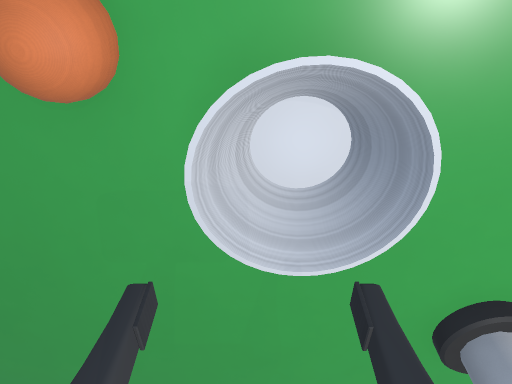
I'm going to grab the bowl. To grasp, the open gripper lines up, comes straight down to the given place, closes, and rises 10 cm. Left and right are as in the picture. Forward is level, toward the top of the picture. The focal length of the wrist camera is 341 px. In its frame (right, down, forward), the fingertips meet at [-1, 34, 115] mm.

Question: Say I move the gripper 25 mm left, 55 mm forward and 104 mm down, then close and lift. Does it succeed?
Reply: No.
